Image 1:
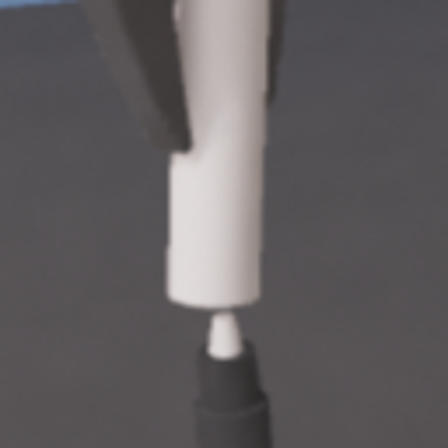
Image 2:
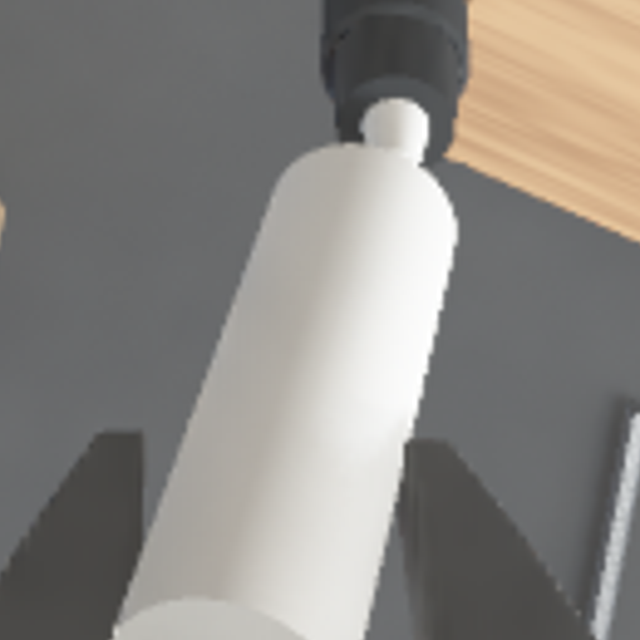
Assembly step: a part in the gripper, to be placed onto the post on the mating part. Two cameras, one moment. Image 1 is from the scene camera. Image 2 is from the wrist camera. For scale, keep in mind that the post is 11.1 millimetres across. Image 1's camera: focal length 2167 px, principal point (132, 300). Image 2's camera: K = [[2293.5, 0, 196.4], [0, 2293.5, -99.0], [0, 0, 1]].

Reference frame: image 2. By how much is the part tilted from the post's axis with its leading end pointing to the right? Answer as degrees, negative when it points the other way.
9
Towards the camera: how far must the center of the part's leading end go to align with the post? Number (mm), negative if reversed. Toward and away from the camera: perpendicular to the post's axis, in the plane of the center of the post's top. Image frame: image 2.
3.7
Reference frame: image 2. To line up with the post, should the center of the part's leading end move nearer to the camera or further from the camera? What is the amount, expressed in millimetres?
3.7 mm nearer
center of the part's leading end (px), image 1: (213, 295)
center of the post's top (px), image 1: (223, 317)
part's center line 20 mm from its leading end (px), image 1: (217, 180)
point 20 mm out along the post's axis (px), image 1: (214, 205)
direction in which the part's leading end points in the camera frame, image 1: [-0.02, 0.97, 0.26]
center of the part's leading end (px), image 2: (362, 221)
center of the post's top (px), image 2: (396, 167)
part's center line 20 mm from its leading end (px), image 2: (317, 373)
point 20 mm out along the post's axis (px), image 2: (398, 321)
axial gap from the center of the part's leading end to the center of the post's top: 2.2 mm
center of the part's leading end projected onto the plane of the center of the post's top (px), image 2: (362, 205)
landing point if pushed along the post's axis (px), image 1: (215, 308)
